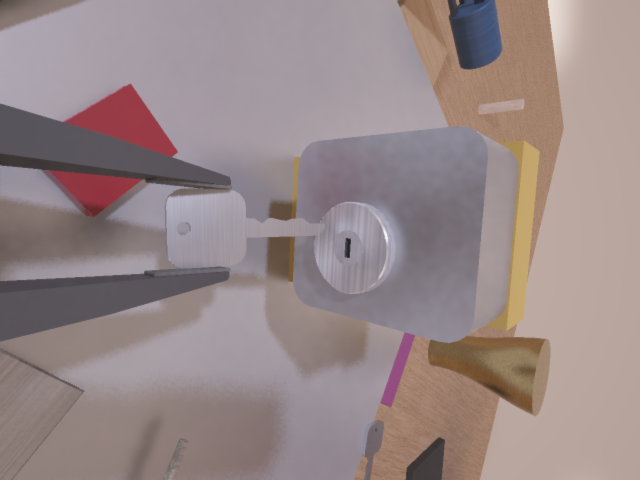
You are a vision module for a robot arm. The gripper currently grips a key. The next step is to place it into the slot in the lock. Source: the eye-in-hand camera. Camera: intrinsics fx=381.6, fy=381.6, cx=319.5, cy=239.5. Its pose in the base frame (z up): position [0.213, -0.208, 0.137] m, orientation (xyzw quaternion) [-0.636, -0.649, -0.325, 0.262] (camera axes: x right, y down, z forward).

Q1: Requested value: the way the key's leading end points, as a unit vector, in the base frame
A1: [-0.04, 0.94, 0.33]
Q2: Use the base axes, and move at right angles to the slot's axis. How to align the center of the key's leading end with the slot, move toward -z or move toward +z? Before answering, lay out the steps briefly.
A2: Move toward the bottom of the picture ≈ 7.7 mm, along [0.99, 0.00, 0.10]
Move further from the camera ≈ -8.5 mm, along [0.10, 0.00, -0.99]
z: 7.7 × 0.1 + -8.5 × -0.99 = 9.2 mm
Answer: +z
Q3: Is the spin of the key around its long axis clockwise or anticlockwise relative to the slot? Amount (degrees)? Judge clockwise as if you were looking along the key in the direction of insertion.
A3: 3 degrees anticlockwise
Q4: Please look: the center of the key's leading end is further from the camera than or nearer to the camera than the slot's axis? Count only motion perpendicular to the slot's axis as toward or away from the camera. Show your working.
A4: Leading end at (323, 226), slot at (347, 248)
Gap along the axis ≈ 2.6 mm
Pushed straight in, it lands at (328, 226)
Its miss has a component of 19.1 px further from the camera
Scale that way ≈ 2.24 px/mm
Offset = 19.1 / 2.24 = 8.5 mm
Answer: Further
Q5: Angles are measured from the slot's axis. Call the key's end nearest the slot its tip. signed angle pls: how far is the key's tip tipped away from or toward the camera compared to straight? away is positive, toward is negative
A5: -20°
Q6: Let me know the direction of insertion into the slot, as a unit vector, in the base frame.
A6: [0.00, 1.00, 0.00]
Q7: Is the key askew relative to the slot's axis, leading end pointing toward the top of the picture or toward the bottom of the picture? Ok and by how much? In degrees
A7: 0 degrees
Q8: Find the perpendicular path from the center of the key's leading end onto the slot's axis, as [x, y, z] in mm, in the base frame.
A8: [6.8, 0.0, 9.2]
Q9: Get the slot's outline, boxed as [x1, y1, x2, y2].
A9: [344, 237, 351, 258]
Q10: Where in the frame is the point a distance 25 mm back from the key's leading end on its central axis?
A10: (255, 227)
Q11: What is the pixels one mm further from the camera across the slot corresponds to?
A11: 2.3
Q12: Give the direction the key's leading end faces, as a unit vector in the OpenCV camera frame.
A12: [0.87, -0.03, 0.49]
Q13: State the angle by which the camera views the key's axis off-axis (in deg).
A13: 60
